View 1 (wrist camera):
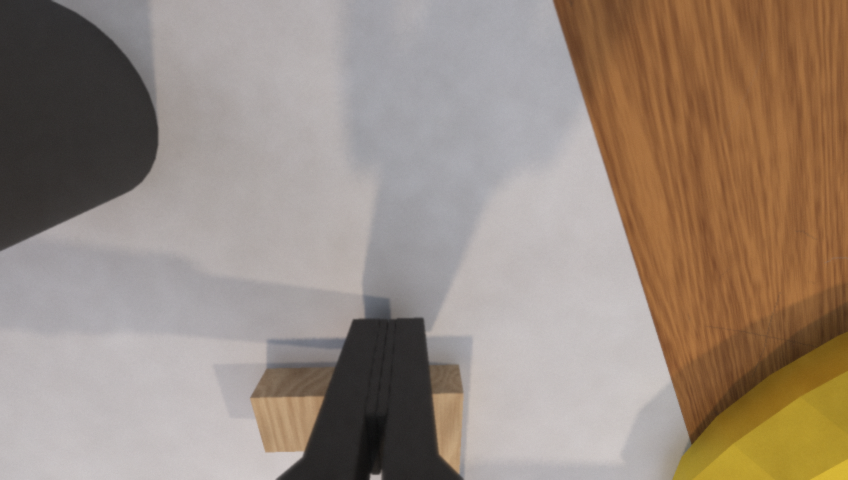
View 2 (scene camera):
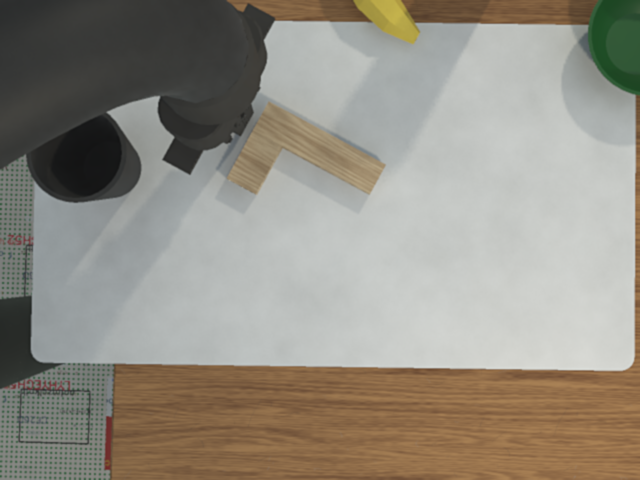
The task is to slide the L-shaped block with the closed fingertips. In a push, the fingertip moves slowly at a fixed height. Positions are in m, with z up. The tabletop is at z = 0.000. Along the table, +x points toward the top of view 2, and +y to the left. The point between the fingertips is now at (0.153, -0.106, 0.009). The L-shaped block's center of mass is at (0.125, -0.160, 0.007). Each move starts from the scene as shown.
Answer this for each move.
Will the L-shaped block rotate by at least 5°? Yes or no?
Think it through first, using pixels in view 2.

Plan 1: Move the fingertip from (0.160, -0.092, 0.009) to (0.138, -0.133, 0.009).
Center of mass: (300, 152)
Path: (219, 109) to (268, 136)
Looking along the push, its line passes 0.001 m right of the center of mass.
That leaves almost no lever to turn it.
Answer: No

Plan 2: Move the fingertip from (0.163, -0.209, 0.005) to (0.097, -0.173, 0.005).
Center of mass: (300, 152)
Path: (359, 107) to (316, 185)
Looking along the push, its line passes 0.025 m left of the center of mass.
Pushing on the left turns it clockwise.
Answer: Yes

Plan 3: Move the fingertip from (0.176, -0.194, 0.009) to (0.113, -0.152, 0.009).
Center of mass: (300, 152)
Path: (342, 91) to (291, 166)
The line of the push goes through the center of mass.
That leaves almost no lever to turn it.
Answer: No

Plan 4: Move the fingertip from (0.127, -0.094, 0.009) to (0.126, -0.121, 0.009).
Center of mass: (300, 152)
Path: (222, 149) to (254, 150)
The line of the push goes through the center of mass.
That leaves almost no lever to turn it.
Answer: No

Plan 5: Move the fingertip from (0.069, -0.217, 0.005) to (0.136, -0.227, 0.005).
Center of mass: (300, 152)
Path: (369, 219) to (380, 139)
Looking along the push, its line passes 0.065 m right of the center of mass.
Pushing on the right turns it counterclockwise.
Answer: Yes

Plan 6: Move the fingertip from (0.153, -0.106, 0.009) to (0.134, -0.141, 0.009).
Center of mass: (300, 152)
Path: (236, 118) to (278, 141)
Looking along the push, its line passes 0.001 m right of the center of mass.
That leaves almost no lever to turn it.
Answer: No
